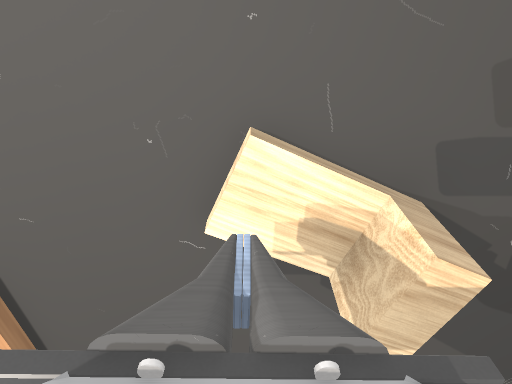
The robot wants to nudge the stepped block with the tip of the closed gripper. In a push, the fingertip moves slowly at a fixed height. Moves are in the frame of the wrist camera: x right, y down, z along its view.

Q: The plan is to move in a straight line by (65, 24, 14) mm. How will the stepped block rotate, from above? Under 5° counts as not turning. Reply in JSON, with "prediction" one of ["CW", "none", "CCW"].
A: {"prediction": "none"}
